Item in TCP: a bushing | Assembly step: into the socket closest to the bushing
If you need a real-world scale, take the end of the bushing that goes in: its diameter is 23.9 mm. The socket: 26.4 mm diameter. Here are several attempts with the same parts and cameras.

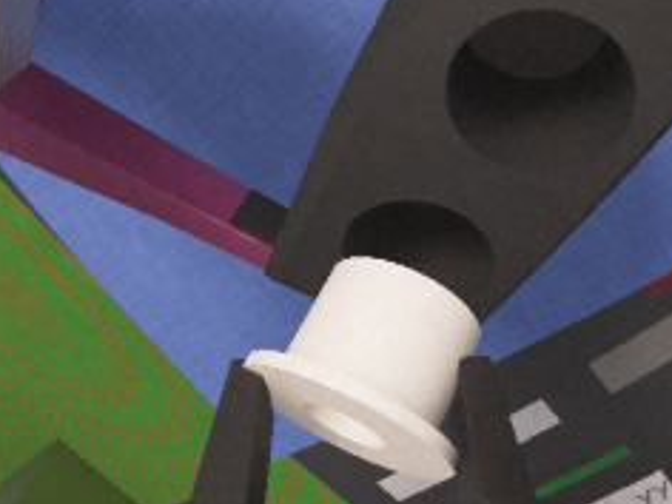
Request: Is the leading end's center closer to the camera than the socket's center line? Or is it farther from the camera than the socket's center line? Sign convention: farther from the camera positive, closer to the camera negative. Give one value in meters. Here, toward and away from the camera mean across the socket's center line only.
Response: -0.007
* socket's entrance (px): (417, 259)
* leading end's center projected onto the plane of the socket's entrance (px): (420, 231)

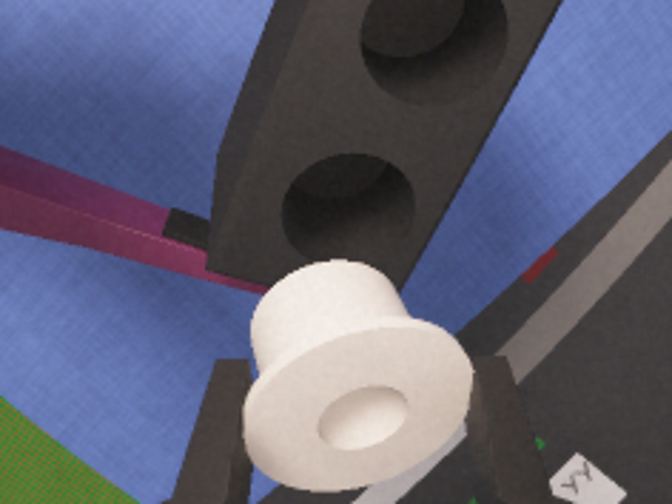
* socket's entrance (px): (349, 213)
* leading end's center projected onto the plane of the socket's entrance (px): (311, 216)

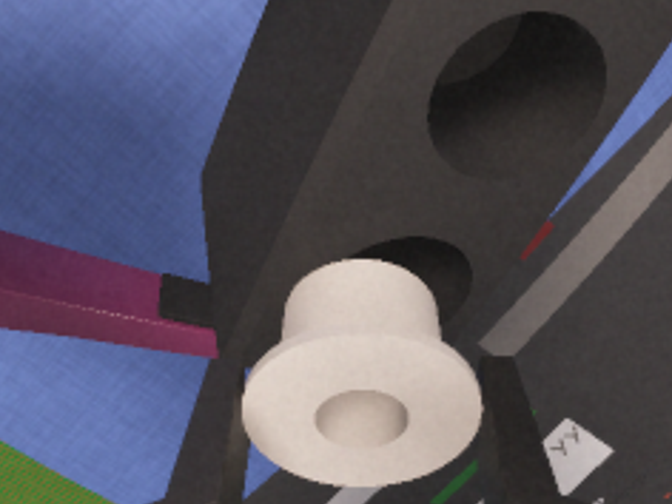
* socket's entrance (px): (395, 297)
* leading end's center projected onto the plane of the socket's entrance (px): (356, 304)

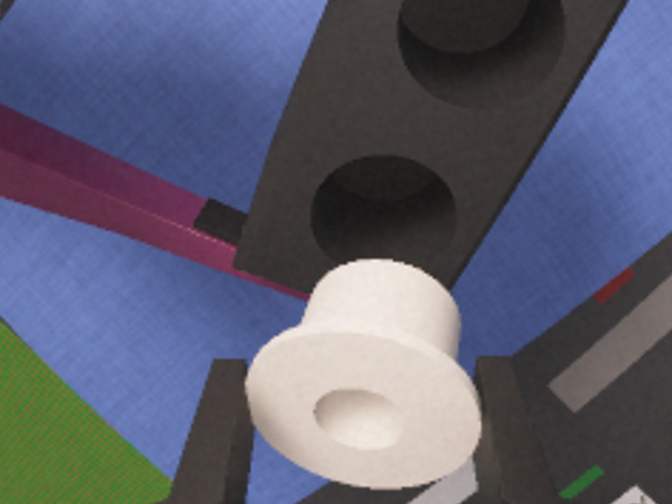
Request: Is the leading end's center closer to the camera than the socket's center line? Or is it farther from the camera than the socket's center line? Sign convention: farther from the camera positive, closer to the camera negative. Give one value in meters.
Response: 0.004
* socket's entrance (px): (383, 220)
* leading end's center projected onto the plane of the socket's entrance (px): (384, 239)
